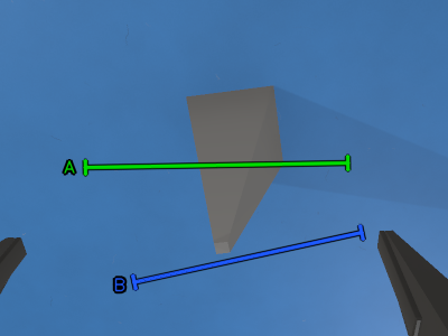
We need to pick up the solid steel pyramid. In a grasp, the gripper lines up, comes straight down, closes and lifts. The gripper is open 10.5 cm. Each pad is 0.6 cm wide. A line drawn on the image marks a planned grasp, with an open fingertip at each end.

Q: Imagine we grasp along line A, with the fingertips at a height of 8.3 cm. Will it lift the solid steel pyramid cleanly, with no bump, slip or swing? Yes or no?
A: No
